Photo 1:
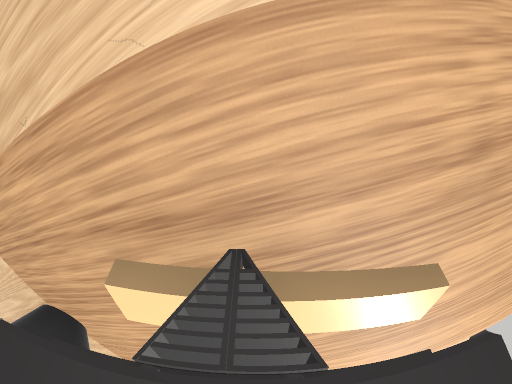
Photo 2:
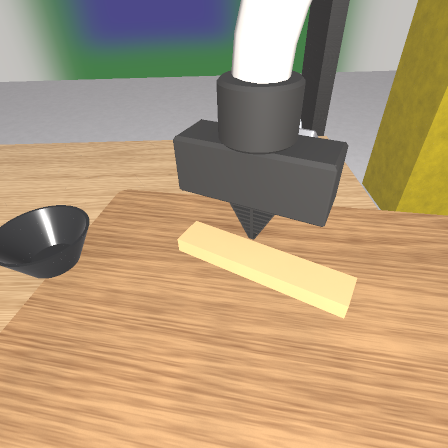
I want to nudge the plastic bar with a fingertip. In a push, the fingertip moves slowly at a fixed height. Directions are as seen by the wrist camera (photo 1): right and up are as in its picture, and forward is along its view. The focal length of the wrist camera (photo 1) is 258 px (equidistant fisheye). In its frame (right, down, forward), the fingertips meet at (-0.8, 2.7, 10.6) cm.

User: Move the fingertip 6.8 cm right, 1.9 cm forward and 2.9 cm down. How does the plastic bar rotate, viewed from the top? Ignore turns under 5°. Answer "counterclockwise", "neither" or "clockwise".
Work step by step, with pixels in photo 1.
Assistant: The push goes from (237, 256) to (366, 294).
In photo 1, it goes mostly right.
The center of mass is at (286, 305).
The push's line passes above the center of mass.
Pushing right, above the center of mass, turns it clockwise.
Answer: clockwise
